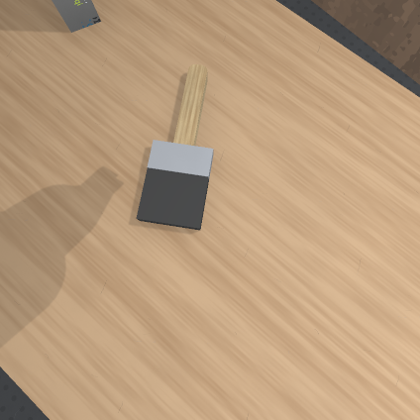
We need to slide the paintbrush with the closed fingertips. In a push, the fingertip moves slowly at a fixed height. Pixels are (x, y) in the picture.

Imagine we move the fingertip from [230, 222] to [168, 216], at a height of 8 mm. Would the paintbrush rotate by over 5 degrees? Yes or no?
Yes
